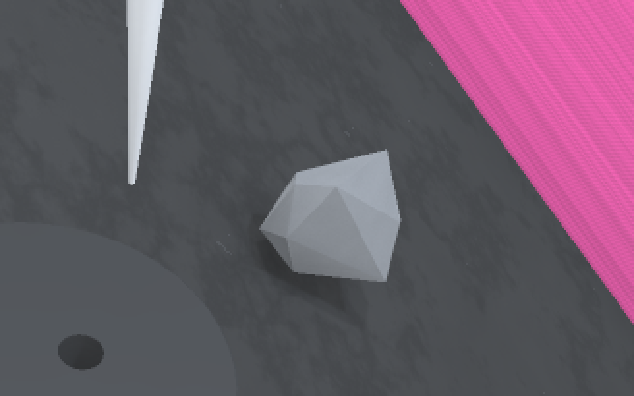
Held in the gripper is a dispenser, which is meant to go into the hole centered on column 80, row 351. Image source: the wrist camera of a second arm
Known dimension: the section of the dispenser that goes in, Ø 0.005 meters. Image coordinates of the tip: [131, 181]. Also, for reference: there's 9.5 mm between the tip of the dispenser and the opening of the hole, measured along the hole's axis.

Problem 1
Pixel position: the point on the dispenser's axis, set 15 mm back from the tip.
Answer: [138, 92]
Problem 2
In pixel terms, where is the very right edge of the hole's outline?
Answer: [103, 355]
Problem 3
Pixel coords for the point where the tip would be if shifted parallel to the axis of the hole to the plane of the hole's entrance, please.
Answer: [124, 232]
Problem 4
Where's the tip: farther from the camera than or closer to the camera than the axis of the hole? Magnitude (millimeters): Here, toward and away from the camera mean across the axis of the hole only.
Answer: 23.6 mm farther
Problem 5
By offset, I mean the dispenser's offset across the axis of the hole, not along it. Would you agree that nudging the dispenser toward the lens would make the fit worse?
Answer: No
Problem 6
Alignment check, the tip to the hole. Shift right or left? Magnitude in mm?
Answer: 3.6 mm left
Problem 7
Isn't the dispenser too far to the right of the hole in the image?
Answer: Yes
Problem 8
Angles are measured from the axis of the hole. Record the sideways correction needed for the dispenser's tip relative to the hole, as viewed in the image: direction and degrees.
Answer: Left, 3°
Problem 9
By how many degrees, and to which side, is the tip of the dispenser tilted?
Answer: 3° to the right
